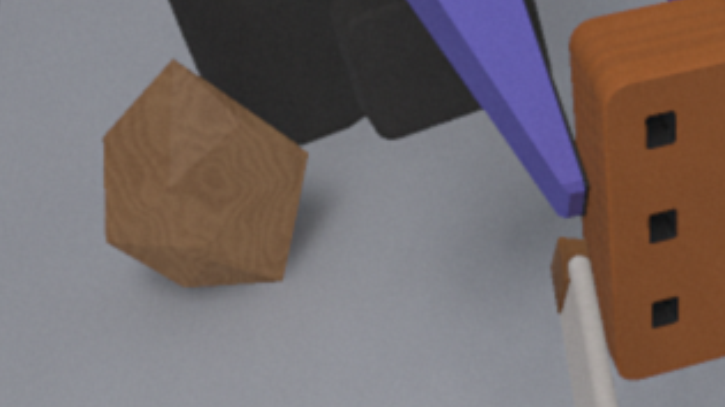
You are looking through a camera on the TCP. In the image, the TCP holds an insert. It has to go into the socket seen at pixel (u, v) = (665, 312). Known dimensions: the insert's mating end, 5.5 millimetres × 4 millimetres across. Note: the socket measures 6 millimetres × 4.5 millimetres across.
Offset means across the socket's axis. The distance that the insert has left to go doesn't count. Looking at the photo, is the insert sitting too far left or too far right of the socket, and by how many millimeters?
Too far left, 8.8 mm
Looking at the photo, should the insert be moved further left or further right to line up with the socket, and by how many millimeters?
Further right, 8.8 mm
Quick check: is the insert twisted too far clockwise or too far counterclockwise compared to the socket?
clockwise
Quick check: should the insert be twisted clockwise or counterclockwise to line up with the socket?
counterclockwise
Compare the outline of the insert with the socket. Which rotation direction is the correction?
Counterclockwise
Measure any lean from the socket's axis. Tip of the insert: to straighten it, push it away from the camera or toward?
Toward
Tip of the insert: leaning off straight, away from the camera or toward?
Away
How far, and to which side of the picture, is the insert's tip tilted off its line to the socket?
8° to the right
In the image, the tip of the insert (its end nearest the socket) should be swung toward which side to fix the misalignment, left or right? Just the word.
left
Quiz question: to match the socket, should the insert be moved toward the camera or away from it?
Away from it
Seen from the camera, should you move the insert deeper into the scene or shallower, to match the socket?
Deeper
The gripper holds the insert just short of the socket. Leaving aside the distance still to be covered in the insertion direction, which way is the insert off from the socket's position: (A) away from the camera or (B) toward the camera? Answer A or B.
B
